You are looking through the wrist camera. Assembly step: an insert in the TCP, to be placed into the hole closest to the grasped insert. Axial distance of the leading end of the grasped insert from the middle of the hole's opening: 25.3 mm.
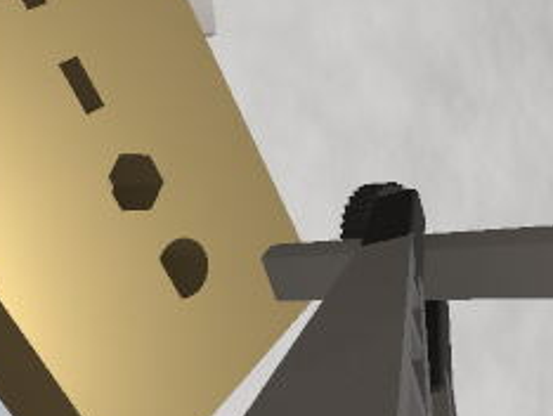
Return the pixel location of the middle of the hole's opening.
[183, 267]
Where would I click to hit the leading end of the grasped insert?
[279, 272]
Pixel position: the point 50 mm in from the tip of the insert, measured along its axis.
[478, 264]
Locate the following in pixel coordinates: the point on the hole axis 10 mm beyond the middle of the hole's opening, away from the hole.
[212, 268]
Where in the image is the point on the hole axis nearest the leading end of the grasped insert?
[260, 268]
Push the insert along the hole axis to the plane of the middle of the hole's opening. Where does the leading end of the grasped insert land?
[203, 271]
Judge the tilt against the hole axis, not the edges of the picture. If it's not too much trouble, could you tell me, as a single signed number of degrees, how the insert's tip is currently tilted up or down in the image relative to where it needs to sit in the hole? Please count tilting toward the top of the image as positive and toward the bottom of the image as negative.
-2°
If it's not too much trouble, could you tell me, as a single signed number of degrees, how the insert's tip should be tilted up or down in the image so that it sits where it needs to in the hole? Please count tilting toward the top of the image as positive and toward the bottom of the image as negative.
+2°
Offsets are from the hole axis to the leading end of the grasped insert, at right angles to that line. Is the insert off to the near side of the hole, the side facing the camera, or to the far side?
far
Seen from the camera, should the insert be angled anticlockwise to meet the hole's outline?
Yes
